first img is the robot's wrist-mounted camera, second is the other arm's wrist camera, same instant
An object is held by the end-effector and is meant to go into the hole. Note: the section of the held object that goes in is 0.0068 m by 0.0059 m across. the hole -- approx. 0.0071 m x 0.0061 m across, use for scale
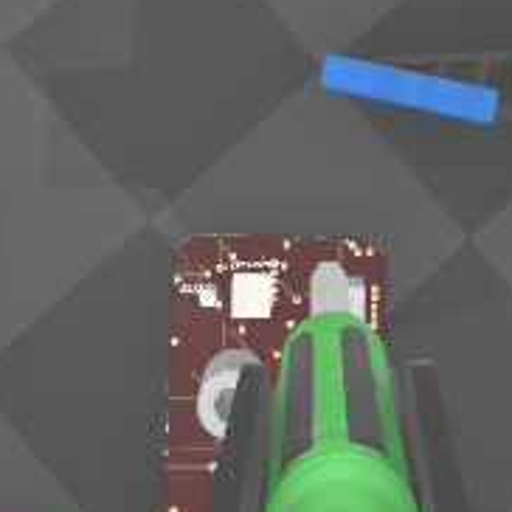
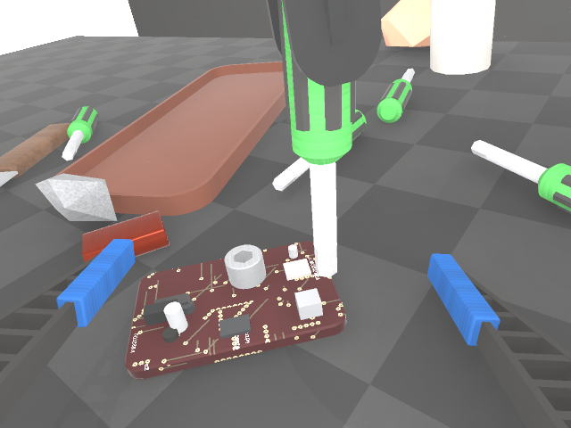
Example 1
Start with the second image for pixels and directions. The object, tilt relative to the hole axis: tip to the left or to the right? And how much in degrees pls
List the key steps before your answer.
Tip at (326, 271)
50 mm back along its center line: (320, 112)
If it were straight, that would be at (311, 115)
The difference has a component of 10.6 px to the right
At about 4.12 px/mm, that's 10.6 / 4.12 = 2.6 mm
Its back end leans asin(2.6 / 50) = 3° that way, so its tip points to the left
Answer: Left, 3°

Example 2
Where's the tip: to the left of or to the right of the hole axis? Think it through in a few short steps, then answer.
Tip at (326, 271), hole at (243, 255)
Gap along the axis ≈ 1.2 mm
Pushed straight in, it lands at (326, 274)
Its miss has a component of 79.1 px to the right
Scale that way ≈ 3.08 px/mm
Offset = 79.1 / 3.08 = 25.7 mm
Answer: Right

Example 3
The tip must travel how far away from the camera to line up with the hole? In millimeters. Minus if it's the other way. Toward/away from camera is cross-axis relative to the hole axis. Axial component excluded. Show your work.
The second image: tip at (326, 271), hole at (243, 255)
The first image: tip at (329, 276), hole at (231, 405)
Let g be the gap along the axis, d the offset away from the second image's camera, and s the offset to the right in the second image
s ≈ 25.6 mm
In the second image it looks -10.8 mm out along the axis: 0.79 g + 0.61 d - 0.07 s = -10.8
In the first image it looks 14.6 mm across the axis (right is positive): -1.0 d - 0.06 s = 14.6
Solving: g = 1.1 mm, d = -16.1 mm
Answer: 16.1

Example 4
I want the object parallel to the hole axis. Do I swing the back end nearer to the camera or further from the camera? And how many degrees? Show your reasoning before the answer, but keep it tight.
If it were straight, the object would be seen about 48° from end-on
It's seen about 50° from end-on
Its back end leans 50 - 48 = 2° further from the camera, so its tip points nearer to the camera
Answer: Nearer, 2°
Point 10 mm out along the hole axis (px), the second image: (237, 232)
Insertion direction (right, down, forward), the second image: [0.13, 0.83, 0.55]
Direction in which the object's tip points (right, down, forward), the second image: [0.08, 0.85, 0.52]
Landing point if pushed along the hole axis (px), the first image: (328, 274)
